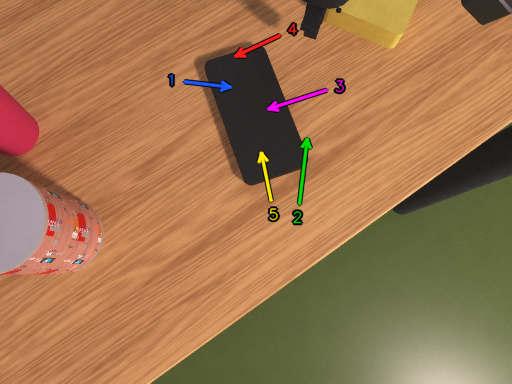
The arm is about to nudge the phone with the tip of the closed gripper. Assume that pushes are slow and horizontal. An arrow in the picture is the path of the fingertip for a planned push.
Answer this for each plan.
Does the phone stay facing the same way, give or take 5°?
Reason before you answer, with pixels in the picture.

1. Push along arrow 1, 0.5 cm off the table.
Center of mass: (254, 113)
Path: (184, 81) to (229, 87)
Looking along the push, its line passes 2.7 cm left of the center of mass.
Pushing on the left turns it clockwise.
Answer: No
